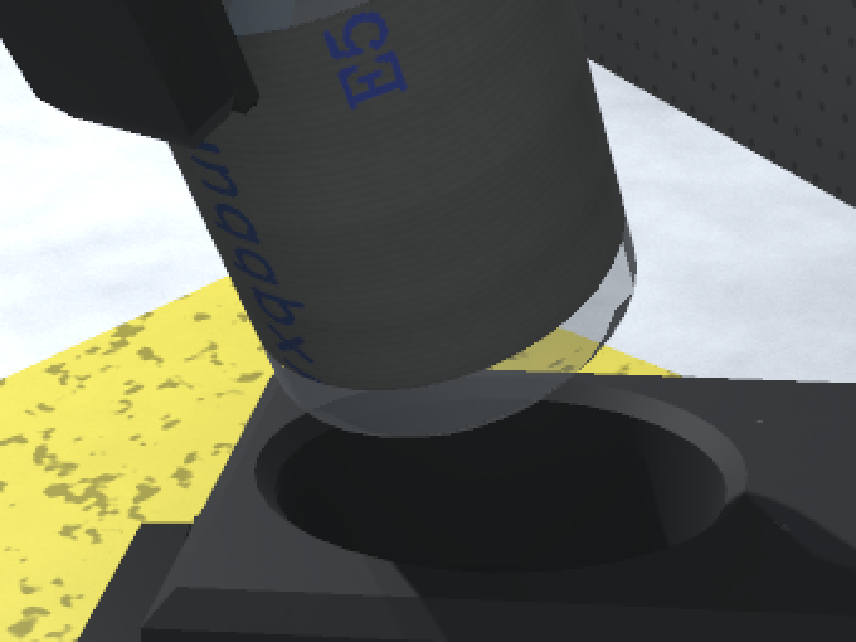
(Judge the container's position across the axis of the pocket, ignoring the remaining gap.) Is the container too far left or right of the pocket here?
left
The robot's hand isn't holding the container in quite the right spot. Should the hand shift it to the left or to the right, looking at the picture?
It should shift it to the right.
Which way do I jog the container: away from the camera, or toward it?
away
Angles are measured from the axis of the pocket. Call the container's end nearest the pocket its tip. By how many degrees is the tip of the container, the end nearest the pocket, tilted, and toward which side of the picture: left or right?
15° to the right
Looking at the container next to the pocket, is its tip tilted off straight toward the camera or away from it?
Its tip is tilted off away from the camera.
